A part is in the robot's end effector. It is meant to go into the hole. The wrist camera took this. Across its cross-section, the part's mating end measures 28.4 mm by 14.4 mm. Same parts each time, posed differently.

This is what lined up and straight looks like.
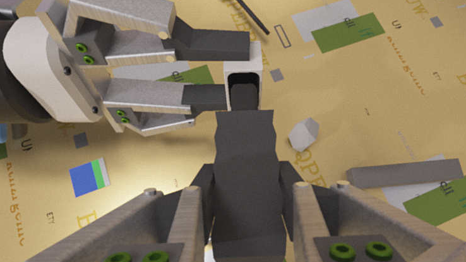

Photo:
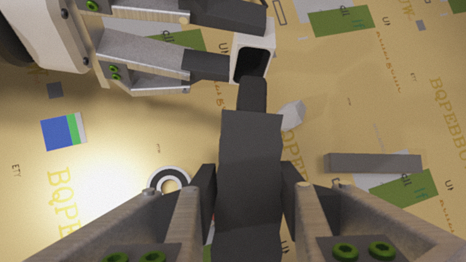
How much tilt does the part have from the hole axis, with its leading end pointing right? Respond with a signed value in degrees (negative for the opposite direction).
+3
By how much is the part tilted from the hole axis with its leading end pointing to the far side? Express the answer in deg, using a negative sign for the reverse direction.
-8
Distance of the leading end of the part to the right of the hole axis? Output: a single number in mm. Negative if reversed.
+0.1
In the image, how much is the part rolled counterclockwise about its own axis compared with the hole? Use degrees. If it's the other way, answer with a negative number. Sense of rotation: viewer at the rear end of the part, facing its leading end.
+4
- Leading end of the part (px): (251, 88)

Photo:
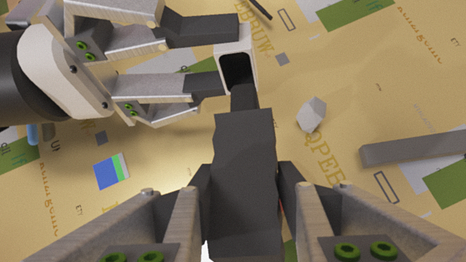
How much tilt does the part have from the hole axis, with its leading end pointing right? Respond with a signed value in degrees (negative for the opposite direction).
+1
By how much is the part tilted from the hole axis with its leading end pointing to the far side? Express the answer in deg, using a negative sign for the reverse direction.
0
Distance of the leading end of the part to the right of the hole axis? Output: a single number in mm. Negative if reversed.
+4.9
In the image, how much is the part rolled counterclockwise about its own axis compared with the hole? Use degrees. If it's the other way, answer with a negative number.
+1
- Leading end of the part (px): (246, 99)

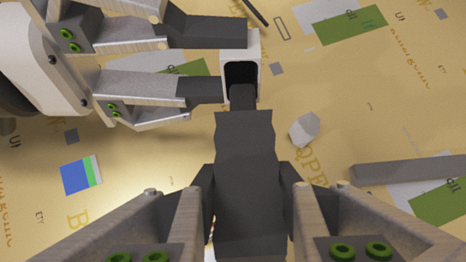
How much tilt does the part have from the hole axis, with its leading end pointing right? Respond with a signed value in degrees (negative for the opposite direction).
-1
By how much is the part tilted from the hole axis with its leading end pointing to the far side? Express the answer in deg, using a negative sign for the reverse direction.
0
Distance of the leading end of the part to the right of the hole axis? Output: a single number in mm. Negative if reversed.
+0.2
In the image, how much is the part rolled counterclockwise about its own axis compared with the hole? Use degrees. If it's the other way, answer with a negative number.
0
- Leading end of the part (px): (242, 98)

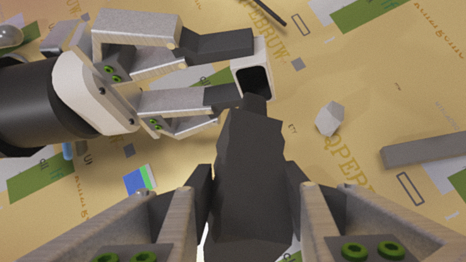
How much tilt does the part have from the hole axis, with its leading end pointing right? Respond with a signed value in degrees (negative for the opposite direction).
+2
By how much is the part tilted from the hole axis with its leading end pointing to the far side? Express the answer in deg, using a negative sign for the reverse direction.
+12
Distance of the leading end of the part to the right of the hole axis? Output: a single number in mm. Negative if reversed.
-4.6
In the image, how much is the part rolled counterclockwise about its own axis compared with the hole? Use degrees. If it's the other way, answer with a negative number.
-32
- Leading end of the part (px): (248, 109)

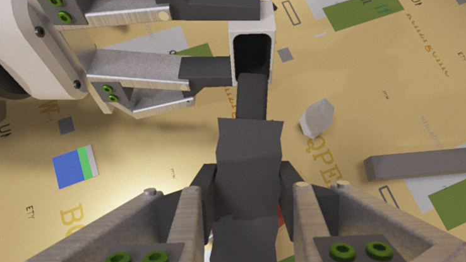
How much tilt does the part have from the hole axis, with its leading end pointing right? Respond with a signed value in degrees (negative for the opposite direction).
+6
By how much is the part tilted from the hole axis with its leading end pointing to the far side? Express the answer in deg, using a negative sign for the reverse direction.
-31
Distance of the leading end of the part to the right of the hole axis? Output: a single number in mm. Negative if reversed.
-0.3
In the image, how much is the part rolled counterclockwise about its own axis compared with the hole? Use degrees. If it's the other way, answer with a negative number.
-1
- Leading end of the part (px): (252, 80)

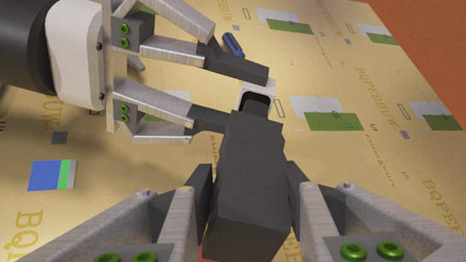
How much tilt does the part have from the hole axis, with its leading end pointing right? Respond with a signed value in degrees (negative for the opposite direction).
-1
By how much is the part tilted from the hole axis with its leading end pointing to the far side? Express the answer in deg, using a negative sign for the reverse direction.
-1
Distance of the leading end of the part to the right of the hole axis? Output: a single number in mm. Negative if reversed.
-0.2
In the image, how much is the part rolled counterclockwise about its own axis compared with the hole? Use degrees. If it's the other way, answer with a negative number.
-2
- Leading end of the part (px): (250, 117)

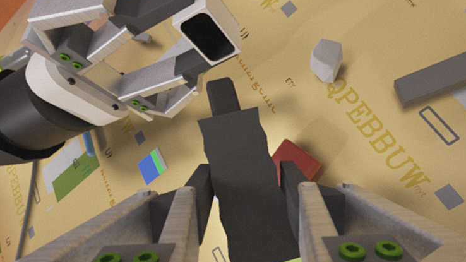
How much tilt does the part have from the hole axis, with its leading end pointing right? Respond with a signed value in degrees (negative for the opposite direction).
-12
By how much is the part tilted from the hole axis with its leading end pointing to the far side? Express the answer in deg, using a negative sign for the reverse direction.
-9
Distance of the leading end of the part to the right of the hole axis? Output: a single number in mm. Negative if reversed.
+5.6
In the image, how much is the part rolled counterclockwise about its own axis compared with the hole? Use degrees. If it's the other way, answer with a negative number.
-29
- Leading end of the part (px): (219, 91)
